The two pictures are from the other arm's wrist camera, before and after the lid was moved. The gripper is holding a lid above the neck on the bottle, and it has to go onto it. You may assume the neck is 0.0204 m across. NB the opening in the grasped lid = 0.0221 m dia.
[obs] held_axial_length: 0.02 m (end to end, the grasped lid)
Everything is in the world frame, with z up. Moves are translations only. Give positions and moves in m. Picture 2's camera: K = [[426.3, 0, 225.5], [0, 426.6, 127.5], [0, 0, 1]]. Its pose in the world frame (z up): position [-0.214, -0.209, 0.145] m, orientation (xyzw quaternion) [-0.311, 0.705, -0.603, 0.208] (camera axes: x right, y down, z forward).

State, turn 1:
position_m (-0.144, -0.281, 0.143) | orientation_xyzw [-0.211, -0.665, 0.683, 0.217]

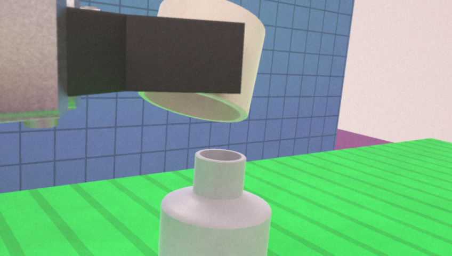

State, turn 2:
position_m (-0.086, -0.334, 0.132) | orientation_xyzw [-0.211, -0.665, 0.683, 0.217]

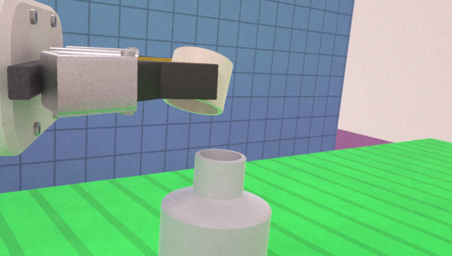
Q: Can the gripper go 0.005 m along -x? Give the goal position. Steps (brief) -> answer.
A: Now at (-0.086, -0.334, 0.132)
Move by (-0.005, 0.000, 0.000)
x: -0.086 - 0.005 = -0.091
y: -0.334 + 0.000 = -0.334
z: 0.132 + 0.000 = 0.132
Answer: (-0.091, -0.334, 0.132)
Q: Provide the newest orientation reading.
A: [-0.211, -0.665, 0.683, 0.217]
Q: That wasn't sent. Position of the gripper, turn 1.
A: (-0.144, -0.281, 0.143)
